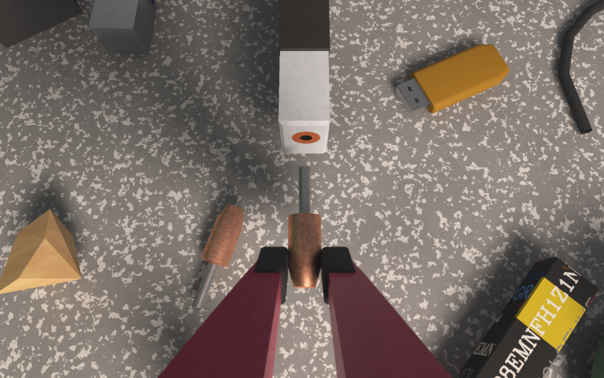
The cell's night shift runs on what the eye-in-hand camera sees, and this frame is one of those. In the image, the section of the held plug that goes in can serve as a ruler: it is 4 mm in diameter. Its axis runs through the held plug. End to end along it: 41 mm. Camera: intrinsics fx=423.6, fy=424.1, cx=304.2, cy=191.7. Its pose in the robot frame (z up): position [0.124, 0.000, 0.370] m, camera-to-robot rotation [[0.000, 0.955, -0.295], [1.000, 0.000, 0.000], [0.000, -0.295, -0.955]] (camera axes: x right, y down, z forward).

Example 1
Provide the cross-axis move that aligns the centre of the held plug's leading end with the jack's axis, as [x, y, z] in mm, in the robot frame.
[0.0, 0.5, 1.0]
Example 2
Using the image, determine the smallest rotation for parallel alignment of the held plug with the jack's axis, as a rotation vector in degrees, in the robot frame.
[0, 0, 0]
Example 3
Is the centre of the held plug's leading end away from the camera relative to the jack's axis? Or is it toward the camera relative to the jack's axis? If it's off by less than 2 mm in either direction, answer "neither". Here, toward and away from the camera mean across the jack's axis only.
neither
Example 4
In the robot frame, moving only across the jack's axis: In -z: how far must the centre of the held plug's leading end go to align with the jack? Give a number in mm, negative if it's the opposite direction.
-1.0
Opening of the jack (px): (306, 137)
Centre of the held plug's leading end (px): (304, 166)
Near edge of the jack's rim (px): (306, 135)
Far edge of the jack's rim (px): (306, 140)
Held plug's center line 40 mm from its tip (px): (304, 284)
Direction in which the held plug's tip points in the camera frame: [0.00, -0.96, 0.30]
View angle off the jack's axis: 66°
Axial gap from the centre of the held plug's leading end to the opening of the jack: 10.2 mm
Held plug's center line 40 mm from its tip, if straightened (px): (304, 284)
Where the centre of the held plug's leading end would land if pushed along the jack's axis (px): (304, 138)
